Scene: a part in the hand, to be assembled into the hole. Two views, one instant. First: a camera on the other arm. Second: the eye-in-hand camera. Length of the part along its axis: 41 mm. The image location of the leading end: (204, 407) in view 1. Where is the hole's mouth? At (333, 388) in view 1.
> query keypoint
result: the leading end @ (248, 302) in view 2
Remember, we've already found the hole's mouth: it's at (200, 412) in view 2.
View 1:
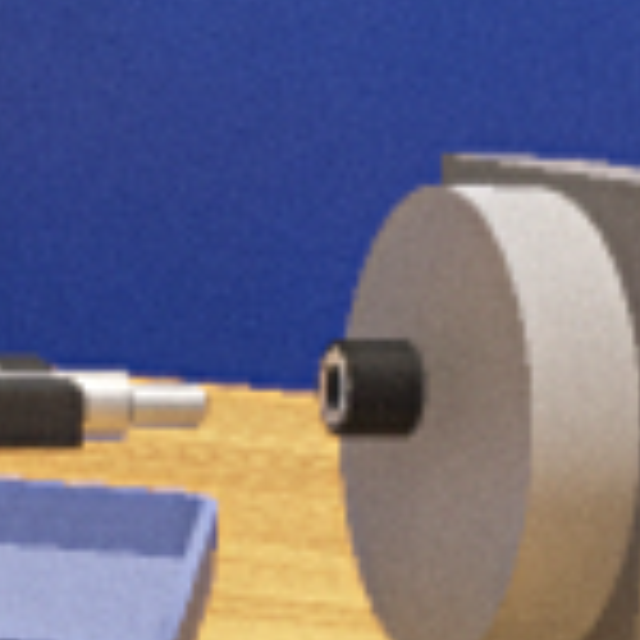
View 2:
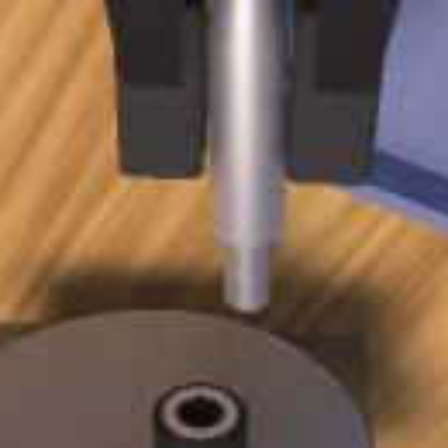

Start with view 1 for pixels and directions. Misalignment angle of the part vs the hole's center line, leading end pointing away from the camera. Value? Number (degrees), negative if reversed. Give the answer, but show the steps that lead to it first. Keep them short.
If it were straight, the part would be seen about 72° from end-on
It's seen about 70° from end-on
Its tail end leans 72 - 70 = 2° towards the camera, so its leading end points away from the camera
Final answer: 2

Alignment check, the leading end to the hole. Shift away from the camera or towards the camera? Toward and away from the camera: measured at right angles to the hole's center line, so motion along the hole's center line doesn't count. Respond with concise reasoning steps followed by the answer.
View 1: leading end at (204, 407), hole at (333, 388)
View 2: leading end at (248, 302), hole at (200, 412)
Let g be the gap along the axis, d the offset away from view 1's camera, and s the offset downward in view 1
s ≈ 2.6 mm
In view 1 it looks 16.4 mm out along the axis: 0.93 g + 0.36 d = 16.4
In view 2 it looks 5.7 mm across the axis (right is positive): 0.99 d - 0.12 s = 5.7
Solving: g = 15.3 mm, d = 6.1 mm
Final answer: towards

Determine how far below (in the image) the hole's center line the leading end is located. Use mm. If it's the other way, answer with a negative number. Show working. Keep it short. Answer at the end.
Leading end at (204, 407), hole at (333, 388)
Gap along the axis ≈ 15.2 mm
Pushed straight in, it lands at (316, 408)
Its miss has a component of 20.5 px down in the image
Scale that way ≈ 7.81 px/mm
Offset = 20.5 / 7.81 = 2.6 mm
Final answer: 2.6

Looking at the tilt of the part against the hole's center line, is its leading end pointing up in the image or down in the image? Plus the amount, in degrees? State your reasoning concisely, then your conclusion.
Leading end at (204, 407)
10 mm back along its center line: (129, 406)
If it were straight, that would be at (128, 406)
The difference has a component of 0.1 px up in the image
At about 7.97 px/mm, that's 0.1 / 7.97 = 0.0 mm
Its tail end leans asin(0.0 / 10) = 0° that way
Final answer: 0°
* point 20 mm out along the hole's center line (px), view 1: (182, 386)
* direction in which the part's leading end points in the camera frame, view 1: [0.92, 0.04, 0.38]
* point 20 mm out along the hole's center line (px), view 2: (201, 285)
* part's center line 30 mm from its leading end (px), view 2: (247, 70)
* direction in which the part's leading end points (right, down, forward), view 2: [0.01, 0.73, 0.68]
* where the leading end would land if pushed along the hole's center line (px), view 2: (244, 395)
